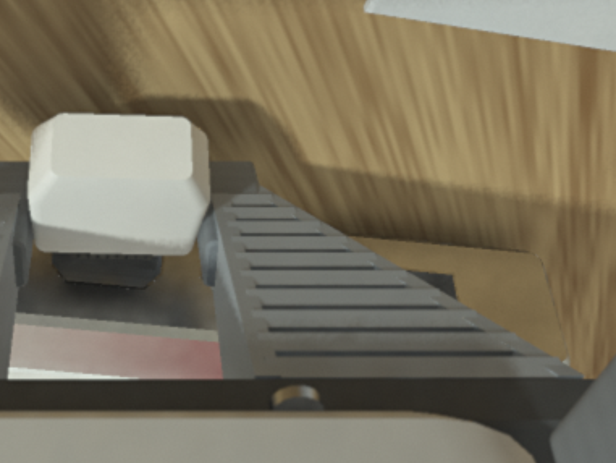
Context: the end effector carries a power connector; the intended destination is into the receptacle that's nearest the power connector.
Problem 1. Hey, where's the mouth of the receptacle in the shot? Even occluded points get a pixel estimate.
[106, 262]

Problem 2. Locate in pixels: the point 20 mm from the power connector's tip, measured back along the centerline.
[117, 190]

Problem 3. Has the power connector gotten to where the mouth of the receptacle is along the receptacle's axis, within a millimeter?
no

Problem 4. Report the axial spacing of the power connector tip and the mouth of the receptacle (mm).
7.4 mm

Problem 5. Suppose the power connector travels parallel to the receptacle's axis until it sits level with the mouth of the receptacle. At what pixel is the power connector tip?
[108, 257]

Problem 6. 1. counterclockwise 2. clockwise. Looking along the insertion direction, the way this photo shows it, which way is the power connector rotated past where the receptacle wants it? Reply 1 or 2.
1

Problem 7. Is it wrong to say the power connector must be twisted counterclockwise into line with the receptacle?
Yes

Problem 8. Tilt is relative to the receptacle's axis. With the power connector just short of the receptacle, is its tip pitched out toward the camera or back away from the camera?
Back away from the camera

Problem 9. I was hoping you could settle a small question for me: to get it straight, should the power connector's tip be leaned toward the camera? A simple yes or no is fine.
Yes

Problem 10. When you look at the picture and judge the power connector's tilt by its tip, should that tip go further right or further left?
The tip should go further left.

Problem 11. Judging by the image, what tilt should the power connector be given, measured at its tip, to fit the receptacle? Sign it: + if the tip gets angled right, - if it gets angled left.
-2°

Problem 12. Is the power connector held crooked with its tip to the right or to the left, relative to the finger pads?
left

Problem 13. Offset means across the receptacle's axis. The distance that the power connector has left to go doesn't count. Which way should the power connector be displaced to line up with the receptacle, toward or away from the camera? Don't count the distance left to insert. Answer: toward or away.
toward

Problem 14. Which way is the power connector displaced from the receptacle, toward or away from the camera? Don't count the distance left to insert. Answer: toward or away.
away

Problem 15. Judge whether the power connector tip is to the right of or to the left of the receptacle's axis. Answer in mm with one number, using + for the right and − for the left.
+0.1
